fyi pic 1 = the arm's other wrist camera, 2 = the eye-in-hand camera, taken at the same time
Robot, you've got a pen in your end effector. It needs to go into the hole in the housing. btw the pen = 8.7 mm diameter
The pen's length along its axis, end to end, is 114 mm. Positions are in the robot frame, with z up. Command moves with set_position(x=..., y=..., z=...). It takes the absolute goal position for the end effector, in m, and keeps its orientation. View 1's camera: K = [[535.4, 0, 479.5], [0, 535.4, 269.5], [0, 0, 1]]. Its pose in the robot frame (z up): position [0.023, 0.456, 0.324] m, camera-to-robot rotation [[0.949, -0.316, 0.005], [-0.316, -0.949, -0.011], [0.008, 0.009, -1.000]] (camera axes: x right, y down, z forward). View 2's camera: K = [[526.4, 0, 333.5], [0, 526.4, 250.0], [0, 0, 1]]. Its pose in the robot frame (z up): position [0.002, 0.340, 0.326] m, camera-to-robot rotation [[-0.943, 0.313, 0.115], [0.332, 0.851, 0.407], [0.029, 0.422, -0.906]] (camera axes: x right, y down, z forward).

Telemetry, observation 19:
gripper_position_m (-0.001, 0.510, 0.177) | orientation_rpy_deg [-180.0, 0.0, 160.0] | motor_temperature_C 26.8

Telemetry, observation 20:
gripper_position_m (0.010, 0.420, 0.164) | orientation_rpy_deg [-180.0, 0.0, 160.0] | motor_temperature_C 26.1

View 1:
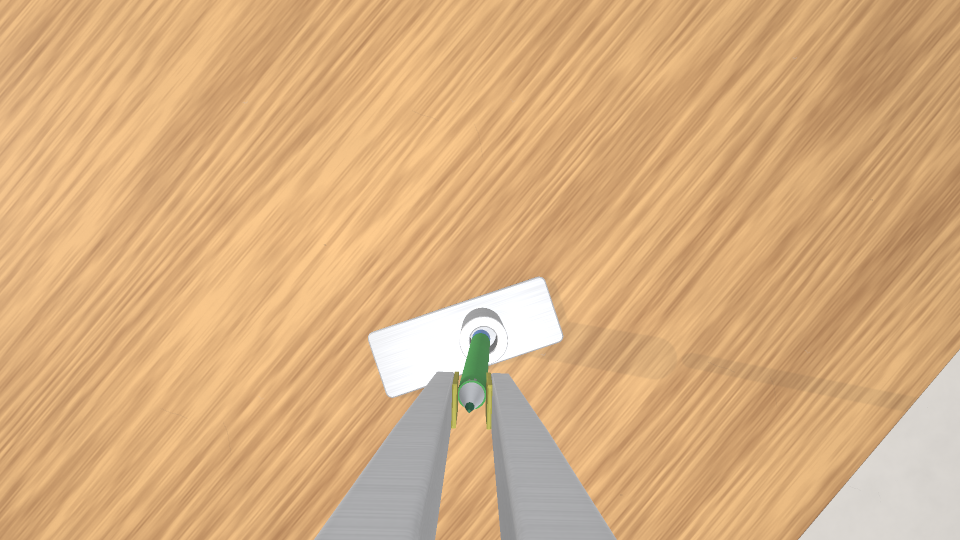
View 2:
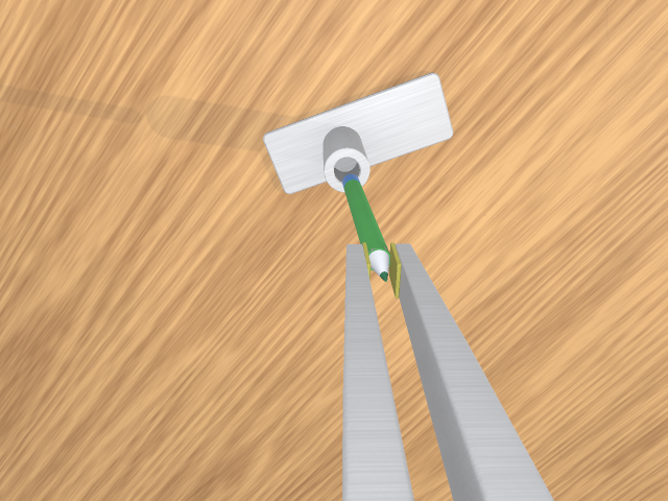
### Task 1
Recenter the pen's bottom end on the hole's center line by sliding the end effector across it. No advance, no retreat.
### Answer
set_position(x=0.010, y=0.417, z=0.164)
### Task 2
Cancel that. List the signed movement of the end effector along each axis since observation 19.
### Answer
(0.011, -0.090, -0.013)
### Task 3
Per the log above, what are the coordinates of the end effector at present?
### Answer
(0.010, 0.420, 0.164)
